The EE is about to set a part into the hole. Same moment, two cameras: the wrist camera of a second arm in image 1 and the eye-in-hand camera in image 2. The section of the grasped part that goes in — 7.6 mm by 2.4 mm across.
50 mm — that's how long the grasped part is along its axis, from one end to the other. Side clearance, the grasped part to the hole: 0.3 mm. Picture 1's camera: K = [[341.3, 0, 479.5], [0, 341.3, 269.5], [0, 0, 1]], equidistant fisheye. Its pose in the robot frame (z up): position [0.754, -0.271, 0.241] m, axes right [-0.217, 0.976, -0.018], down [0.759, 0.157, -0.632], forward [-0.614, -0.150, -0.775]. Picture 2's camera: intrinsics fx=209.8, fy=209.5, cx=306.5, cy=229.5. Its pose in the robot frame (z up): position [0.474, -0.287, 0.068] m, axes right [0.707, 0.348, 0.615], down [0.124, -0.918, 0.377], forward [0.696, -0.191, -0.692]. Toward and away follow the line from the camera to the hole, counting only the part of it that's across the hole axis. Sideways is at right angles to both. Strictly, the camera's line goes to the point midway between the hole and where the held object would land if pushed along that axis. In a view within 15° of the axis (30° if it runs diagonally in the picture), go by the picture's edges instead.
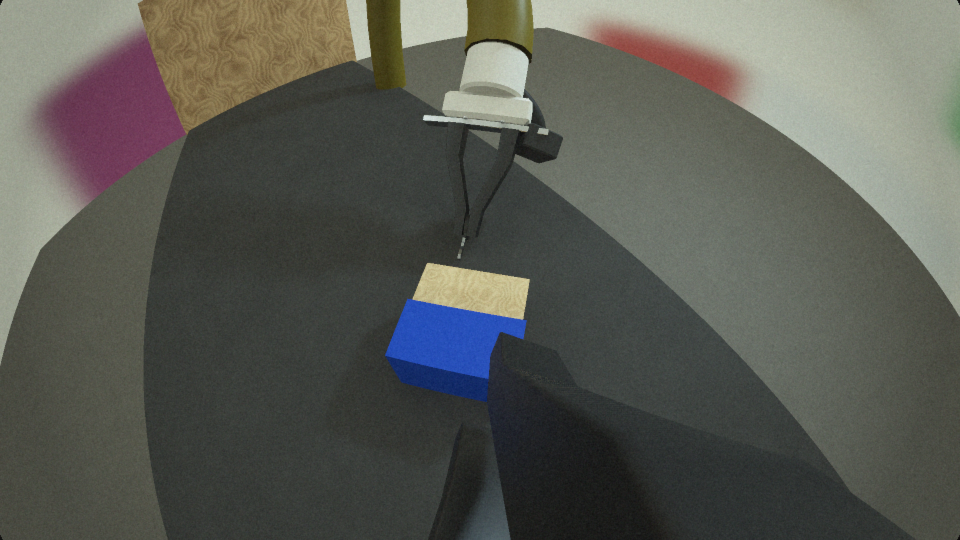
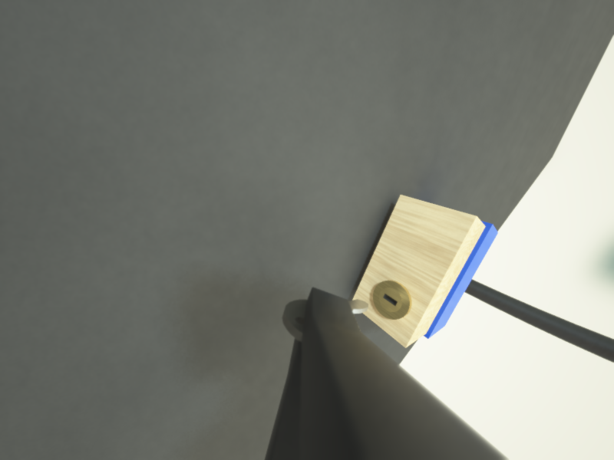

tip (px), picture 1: (458, 259)
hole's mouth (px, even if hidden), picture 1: (454, 277)
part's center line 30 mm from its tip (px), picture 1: (465, 234)
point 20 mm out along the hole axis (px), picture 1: (460, 259)
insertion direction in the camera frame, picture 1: [-0.22, 0.76, -0.61]
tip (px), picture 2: (365, 304)
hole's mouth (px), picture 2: (390, 299)
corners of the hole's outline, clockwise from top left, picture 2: (385, 293), (397, 301), (395, 306), (382, 297)
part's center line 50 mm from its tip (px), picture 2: (290, 327)
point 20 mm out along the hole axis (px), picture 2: (373, 303)
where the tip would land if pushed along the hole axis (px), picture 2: (384, 299)
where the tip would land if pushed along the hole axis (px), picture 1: (451, 279)
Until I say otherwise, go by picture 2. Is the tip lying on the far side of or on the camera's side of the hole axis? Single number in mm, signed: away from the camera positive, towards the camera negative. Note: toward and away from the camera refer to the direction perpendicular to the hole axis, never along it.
3.5
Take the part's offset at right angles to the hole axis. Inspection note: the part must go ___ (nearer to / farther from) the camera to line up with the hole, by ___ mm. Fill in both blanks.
Nearer to, 3.5 mm
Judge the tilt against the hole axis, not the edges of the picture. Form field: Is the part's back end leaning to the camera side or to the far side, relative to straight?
The back end leans 2° to the far side.
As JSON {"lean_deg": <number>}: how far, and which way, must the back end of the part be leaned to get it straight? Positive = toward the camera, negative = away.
{"lean_deg": 2}
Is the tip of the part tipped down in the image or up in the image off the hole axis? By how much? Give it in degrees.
up, 2°
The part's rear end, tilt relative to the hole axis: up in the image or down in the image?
down
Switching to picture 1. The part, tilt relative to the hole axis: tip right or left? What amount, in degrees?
right, 2°
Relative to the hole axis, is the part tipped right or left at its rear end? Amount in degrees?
left, 2°
